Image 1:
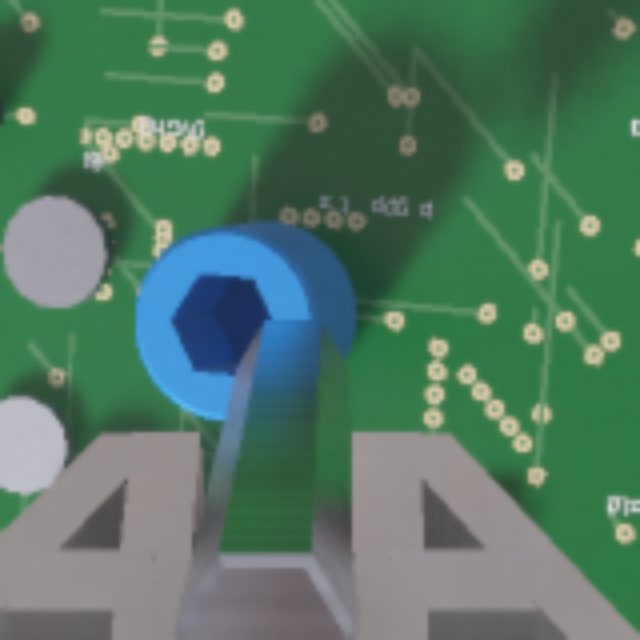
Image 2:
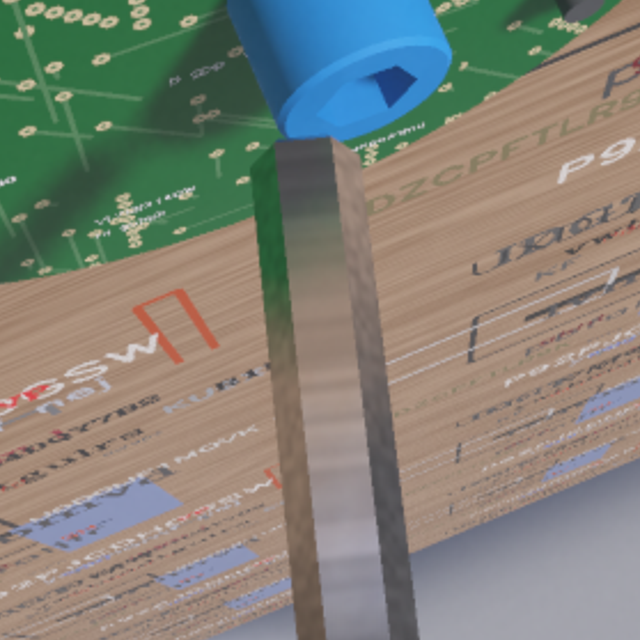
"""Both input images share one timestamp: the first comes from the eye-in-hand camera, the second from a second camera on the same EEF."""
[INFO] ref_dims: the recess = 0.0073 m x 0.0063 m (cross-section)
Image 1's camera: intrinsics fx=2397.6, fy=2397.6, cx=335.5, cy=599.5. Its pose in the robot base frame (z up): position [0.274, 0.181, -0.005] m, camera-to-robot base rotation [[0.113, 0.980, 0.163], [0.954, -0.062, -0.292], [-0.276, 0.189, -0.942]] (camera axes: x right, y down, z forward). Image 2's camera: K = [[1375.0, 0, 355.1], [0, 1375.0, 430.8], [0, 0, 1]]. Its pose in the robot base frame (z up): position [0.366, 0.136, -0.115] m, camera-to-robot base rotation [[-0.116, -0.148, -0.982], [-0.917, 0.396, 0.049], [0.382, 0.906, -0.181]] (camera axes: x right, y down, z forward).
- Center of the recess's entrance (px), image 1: (223, 325)
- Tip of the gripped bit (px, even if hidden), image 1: (293, 367)
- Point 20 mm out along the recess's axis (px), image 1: (109, 354)
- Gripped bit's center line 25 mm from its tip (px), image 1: (284, 446)
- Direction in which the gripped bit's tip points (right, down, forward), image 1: [0.00, -0.26, 0.97]
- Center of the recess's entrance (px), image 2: (367, 97)
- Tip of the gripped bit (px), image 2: (304, 155)
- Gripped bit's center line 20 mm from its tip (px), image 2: (338, 462)
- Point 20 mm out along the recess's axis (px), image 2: (489, 372)
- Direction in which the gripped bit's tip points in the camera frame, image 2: [-0.11, -0.96, 0.25]
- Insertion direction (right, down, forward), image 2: [-0.38, -0.91, 0.18]
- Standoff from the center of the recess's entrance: 3.1 mm
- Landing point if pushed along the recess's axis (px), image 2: (286, 113)
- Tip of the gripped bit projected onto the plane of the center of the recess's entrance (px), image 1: (307, 363)
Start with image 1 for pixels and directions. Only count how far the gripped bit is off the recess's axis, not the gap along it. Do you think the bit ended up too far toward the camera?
Yes
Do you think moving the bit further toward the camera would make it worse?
Yes
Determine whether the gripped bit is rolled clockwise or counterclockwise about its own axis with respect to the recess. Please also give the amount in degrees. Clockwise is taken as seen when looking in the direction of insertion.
4 degrees counterclockwise
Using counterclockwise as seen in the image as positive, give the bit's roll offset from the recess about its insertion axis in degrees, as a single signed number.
4
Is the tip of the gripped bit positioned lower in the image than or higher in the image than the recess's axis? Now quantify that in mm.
3.8 mm lower
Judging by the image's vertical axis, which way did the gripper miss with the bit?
Down
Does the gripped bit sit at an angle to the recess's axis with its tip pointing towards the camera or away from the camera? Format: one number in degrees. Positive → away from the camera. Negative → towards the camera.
14
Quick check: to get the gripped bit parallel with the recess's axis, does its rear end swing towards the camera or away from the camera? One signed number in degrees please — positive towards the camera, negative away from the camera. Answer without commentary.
-14
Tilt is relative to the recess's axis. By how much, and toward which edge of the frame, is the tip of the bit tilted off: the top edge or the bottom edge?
8° toward the top edge
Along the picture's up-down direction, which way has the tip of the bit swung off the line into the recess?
Upward
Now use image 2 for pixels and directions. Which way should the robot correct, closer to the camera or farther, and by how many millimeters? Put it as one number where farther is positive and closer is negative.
+3.1 mm
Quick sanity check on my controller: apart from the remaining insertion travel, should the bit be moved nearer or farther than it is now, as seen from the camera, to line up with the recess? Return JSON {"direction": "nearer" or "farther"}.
{"direction": "farther"}
